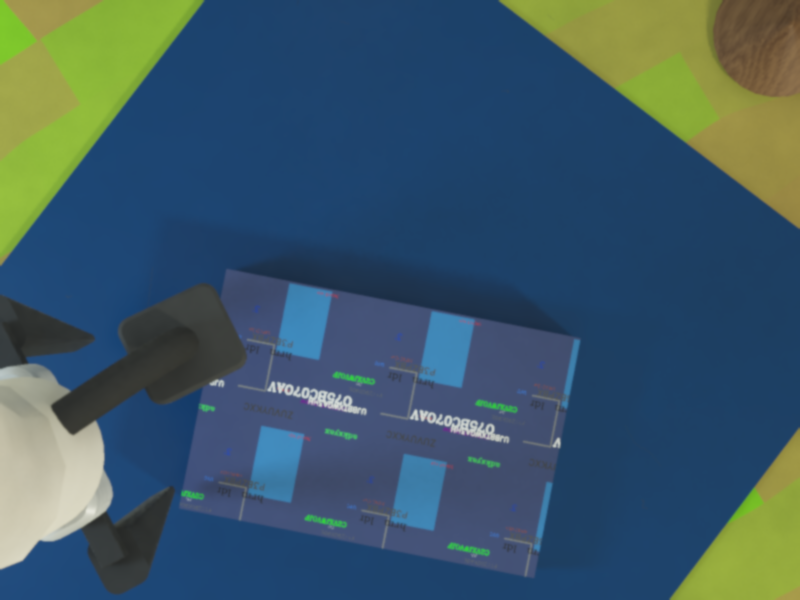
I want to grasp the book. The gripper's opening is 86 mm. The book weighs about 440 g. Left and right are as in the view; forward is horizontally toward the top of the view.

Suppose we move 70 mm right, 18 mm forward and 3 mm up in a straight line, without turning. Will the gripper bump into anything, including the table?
No
